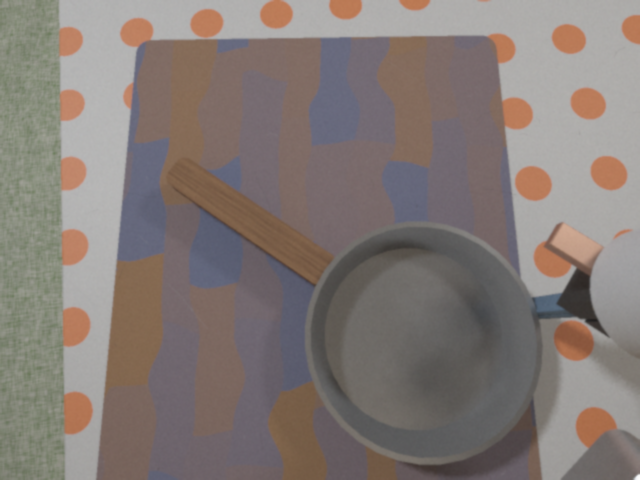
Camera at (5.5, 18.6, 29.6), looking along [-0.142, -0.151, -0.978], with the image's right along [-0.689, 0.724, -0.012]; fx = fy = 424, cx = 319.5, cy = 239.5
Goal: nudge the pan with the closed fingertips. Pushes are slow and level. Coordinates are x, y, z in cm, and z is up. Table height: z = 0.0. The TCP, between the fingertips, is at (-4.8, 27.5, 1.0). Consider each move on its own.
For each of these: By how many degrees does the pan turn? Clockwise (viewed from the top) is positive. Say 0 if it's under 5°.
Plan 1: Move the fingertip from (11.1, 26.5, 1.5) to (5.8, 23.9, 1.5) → 0
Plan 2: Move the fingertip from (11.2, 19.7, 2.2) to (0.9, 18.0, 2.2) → 36
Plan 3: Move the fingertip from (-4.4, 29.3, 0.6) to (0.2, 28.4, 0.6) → 17
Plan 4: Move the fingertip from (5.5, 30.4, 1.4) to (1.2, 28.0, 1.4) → -21
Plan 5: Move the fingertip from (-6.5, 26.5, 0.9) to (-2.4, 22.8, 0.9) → -10
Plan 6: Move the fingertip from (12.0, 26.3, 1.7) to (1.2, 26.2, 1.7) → -35
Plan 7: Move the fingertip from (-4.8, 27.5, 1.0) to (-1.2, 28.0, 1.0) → 18
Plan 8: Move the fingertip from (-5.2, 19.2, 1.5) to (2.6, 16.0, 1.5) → -28
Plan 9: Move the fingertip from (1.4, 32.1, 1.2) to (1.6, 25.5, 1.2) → 0
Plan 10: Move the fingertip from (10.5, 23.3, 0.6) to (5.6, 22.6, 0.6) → 0
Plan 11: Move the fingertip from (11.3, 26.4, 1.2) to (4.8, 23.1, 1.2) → 0
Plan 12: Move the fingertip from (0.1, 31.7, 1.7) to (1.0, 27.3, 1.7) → 0
